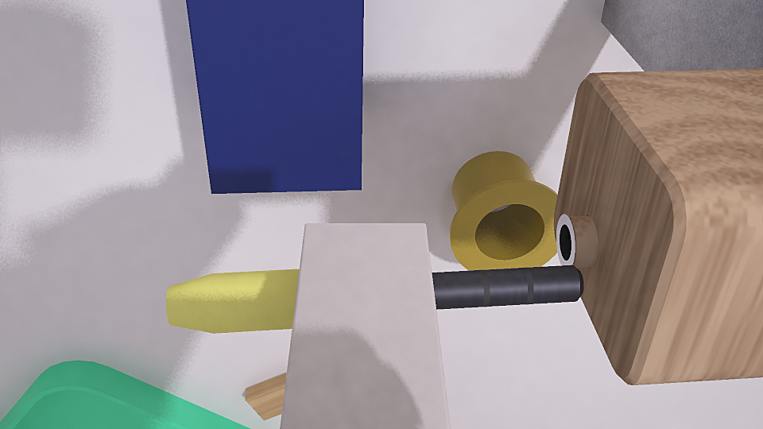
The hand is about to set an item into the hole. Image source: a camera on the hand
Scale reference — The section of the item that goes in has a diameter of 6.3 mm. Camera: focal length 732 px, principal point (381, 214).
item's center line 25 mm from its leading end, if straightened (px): (436, 290)

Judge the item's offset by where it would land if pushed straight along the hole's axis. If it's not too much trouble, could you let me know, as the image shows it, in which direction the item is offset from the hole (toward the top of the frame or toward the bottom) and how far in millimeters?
Toward the bottom of the frame, 7.3 mm

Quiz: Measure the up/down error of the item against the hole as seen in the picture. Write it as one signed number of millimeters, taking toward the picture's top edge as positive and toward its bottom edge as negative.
-7.3 mm
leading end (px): (579, 283)

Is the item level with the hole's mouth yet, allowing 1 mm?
yes
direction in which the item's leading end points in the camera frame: [1.00, -0.05, 0.07]
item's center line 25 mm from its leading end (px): (436, 290)
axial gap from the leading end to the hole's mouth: 0.2 mm

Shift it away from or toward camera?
Away

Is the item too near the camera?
Yes
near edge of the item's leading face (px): (583, 283)
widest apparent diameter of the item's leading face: 26 px
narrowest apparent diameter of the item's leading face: 9 px
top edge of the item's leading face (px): (578, 270)
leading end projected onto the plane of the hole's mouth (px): (580, 282)
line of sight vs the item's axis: 71°
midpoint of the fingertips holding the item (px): (365, 279)

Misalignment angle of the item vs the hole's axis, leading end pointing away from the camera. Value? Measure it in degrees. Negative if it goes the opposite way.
0
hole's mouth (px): (565, 242)
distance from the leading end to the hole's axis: 9.7 mm
